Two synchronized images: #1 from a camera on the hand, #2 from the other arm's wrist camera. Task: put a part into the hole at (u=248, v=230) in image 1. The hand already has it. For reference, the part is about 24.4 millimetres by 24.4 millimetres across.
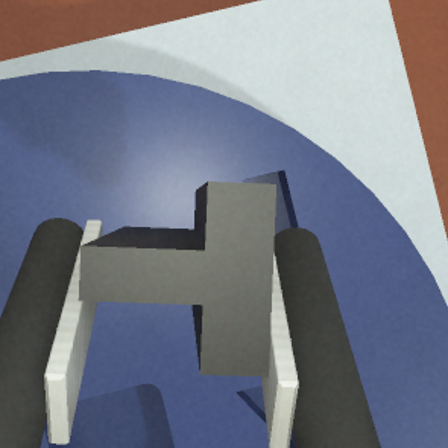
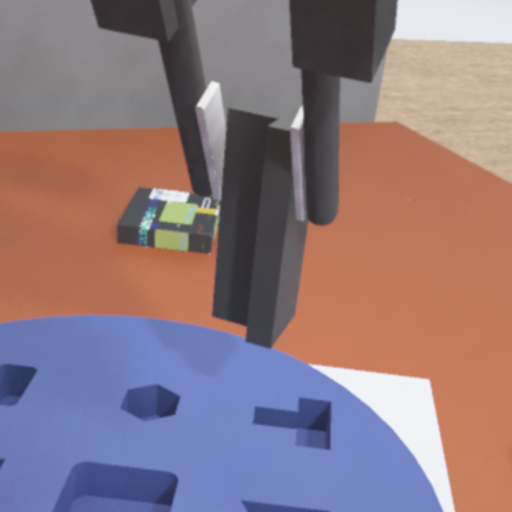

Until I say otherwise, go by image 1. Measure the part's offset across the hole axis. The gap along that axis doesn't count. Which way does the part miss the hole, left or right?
left
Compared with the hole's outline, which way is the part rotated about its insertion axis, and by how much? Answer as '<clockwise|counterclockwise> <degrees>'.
clockwise 16
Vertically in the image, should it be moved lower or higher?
Higher
